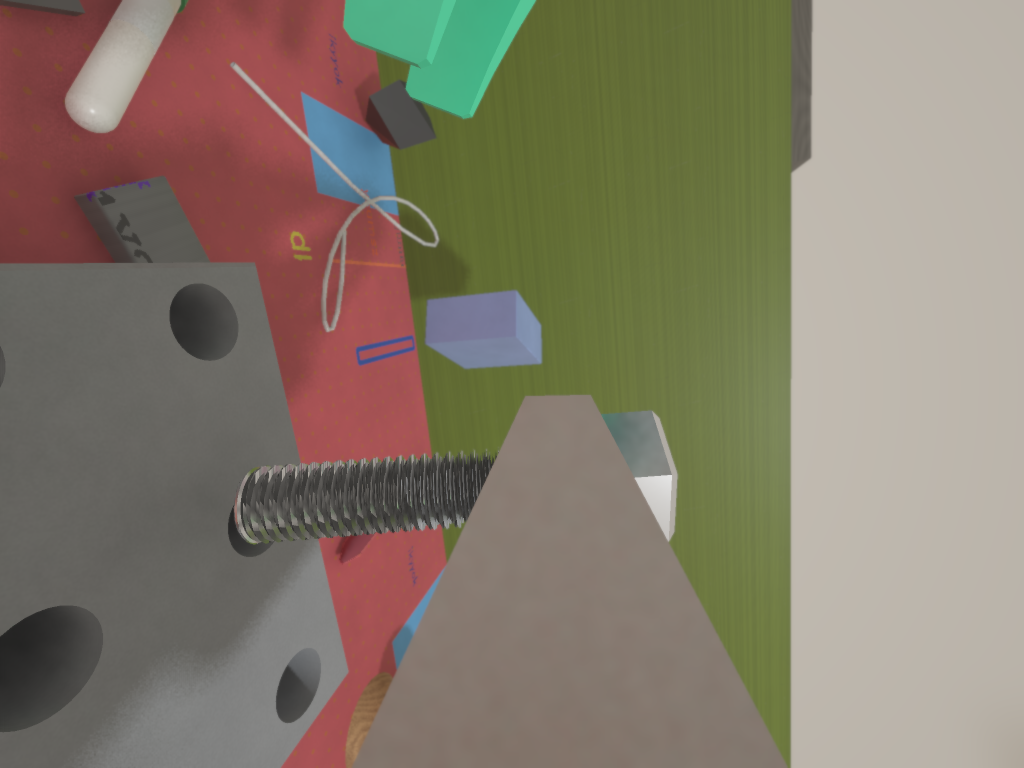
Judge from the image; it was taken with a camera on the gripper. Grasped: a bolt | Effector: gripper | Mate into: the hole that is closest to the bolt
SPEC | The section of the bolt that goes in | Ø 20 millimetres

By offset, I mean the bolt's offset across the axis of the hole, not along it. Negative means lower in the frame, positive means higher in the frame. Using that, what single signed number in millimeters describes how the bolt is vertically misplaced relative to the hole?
+4.1 mm
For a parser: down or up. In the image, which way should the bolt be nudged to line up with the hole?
down
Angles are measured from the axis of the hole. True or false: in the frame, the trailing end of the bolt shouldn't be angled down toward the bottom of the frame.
False
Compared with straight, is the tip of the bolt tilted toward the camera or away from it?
The tip is tilted 15° toward the camera.
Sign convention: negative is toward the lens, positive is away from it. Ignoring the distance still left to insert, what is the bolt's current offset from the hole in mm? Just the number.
-17.2
